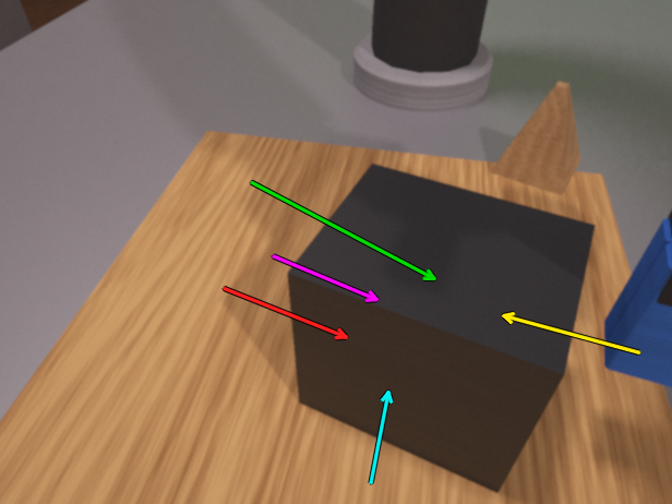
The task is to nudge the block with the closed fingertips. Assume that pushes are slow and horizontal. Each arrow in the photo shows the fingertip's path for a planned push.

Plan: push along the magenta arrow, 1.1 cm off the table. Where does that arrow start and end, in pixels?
From (273, 256) to (376, 299)

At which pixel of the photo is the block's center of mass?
(432, 322)

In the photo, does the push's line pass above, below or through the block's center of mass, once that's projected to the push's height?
Above it

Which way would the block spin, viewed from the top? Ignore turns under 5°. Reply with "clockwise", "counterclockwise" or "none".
clockwise
